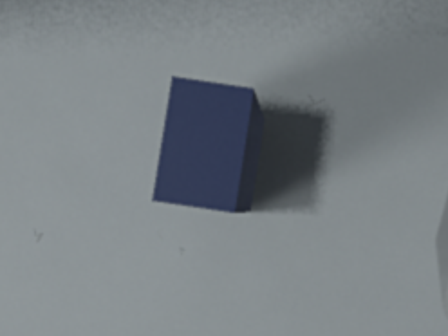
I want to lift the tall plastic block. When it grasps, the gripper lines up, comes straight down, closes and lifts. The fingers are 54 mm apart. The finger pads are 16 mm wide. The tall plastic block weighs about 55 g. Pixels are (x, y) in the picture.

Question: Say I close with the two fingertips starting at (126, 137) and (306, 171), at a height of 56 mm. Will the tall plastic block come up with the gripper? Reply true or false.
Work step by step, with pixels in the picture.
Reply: Way in: clear.
The fingers overlap it by 26 mm from their tips.
Width at the pads: 22 mm
Once gripped, the pads press on it head-on.
Weight: about 55 g
Center of mass: (217, 154), 1 mm horizontally from the middle of where it's gripped
The pads can hold that.
Answer: true
